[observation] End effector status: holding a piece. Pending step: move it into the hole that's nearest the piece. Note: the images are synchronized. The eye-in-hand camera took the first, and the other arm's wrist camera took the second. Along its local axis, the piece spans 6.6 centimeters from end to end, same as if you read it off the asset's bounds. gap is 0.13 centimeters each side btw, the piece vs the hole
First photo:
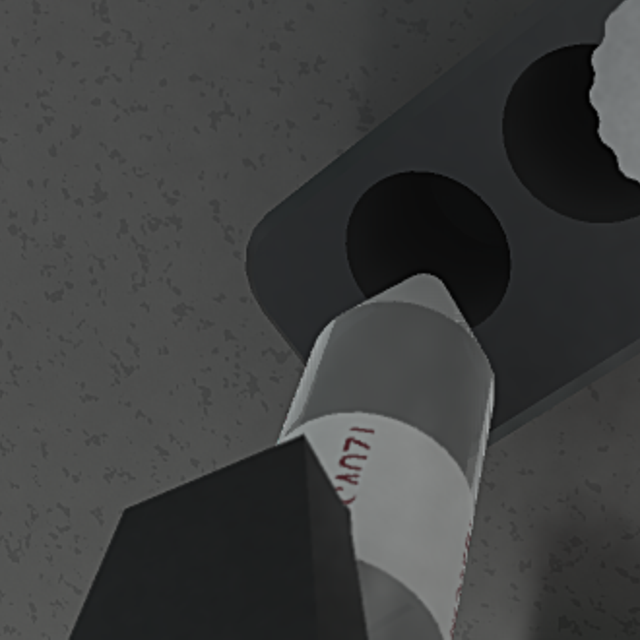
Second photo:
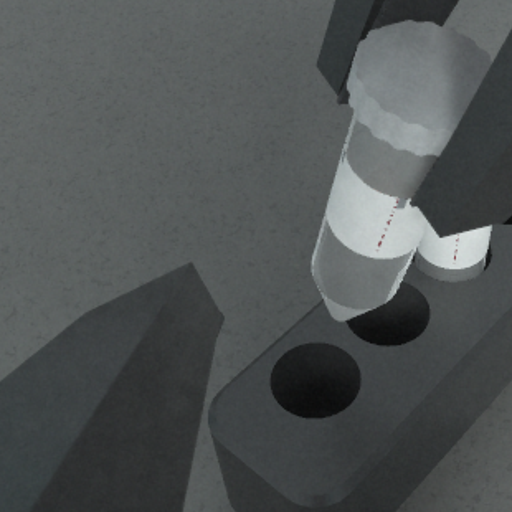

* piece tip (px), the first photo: (425, 292)
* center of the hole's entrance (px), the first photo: (426, 254)
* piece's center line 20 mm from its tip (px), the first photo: (393, 408)
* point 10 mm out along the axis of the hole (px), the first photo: (396, 286)
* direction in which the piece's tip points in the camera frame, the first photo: [0.21, -0.40, 0.89]
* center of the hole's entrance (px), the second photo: (315, 379)
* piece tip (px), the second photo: (340, 312)
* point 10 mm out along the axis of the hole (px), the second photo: (313, 353)
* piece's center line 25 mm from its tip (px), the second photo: (366, 242)
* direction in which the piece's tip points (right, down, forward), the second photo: [-0.18, 0.52, 0.83]
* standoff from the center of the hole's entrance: 0.018 m
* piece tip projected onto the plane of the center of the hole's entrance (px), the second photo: (341, 362)
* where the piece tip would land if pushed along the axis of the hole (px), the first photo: (479, 231)
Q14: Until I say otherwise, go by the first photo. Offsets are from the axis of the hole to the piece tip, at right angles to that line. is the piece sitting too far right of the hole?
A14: yes
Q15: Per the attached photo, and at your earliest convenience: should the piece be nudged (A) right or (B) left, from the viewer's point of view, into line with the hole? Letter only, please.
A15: B
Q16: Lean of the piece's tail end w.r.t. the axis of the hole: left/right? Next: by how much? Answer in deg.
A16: 10.9° right
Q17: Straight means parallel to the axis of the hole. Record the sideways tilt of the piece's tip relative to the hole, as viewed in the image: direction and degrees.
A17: Left, 10.9°
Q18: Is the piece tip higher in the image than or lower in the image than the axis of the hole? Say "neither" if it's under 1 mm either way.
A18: higher
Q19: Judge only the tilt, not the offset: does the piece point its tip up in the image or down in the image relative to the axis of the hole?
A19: up
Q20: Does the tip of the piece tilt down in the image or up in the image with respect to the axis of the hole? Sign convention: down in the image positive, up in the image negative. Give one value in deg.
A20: -8.2
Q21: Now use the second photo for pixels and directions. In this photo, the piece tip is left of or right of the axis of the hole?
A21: right
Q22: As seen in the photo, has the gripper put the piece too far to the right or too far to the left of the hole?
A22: It has put it too far to the right.
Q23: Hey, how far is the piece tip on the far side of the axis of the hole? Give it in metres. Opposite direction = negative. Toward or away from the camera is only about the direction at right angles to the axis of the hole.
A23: 0.004
